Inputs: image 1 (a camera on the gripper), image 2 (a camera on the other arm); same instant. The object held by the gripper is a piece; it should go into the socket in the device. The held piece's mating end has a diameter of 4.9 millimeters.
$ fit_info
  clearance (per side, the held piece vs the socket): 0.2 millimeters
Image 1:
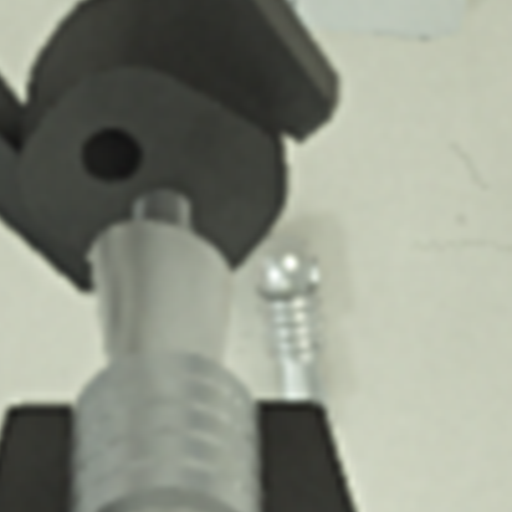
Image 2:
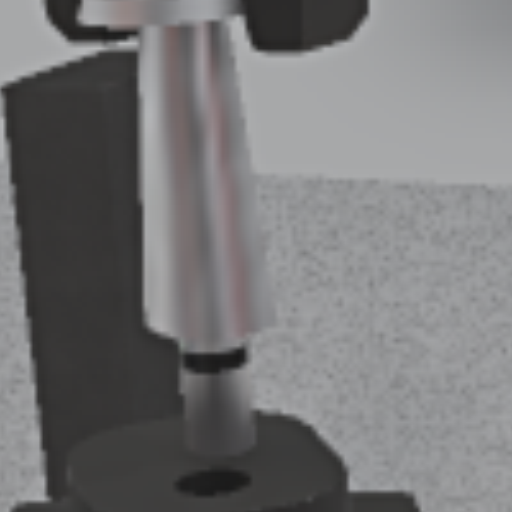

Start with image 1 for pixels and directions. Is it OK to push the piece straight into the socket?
Not yet. Shift the piece 4.3 mm left and 5.5 mm closer to the camera. Then slide it straight in.
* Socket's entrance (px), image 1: (111, 155)
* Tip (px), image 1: (161, 212)
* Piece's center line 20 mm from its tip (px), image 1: (163, 342)
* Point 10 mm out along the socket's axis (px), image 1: (110, 216)
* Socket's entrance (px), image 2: (213, 482)
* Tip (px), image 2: (222, 446)
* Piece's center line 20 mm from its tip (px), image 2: (197, 174)
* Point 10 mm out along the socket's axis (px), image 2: (200, 343)
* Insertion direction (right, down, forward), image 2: [0.10, 0.95, 0.30]
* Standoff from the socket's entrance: 0.2 mm
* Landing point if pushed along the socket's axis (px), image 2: (222, 448)
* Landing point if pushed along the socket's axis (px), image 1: (161, 212)

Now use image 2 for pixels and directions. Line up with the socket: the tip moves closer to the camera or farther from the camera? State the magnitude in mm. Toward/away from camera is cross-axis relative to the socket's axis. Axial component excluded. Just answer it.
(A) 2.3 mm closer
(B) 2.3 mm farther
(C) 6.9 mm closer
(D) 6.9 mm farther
C

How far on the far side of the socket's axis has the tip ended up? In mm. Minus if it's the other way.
6.9
